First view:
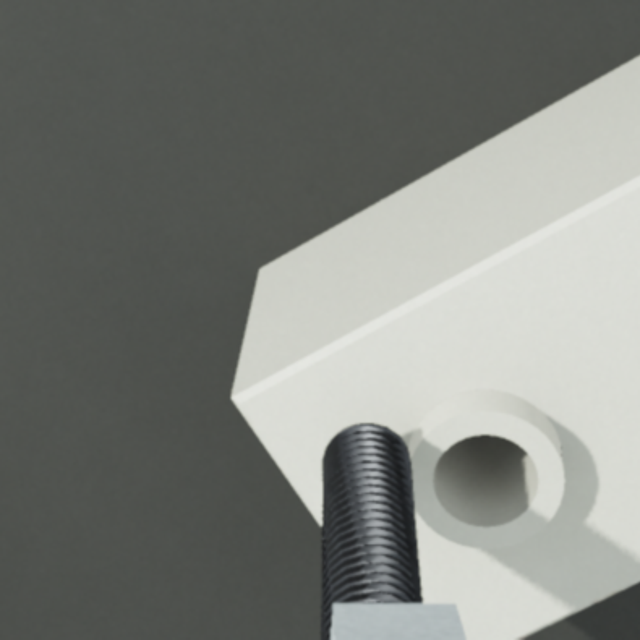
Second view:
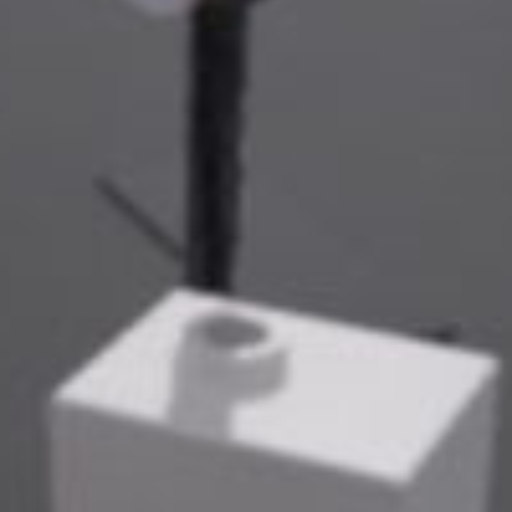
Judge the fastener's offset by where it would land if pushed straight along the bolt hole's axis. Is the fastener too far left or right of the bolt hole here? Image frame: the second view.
left

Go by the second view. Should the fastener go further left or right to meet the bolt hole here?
right

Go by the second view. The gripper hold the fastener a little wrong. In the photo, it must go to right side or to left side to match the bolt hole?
Right side

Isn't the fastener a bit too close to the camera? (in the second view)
No

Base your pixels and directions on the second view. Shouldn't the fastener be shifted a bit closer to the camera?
Yes

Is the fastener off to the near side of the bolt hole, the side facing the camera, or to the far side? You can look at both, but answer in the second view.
far

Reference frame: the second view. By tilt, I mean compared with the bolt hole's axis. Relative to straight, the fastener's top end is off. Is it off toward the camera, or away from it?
toward

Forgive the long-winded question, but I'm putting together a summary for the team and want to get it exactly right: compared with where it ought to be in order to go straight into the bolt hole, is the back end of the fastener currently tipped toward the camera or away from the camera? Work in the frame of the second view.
Toward

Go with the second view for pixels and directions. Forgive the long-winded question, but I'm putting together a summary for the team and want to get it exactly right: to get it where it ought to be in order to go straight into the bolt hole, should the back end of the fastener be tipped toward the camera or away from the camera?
Away
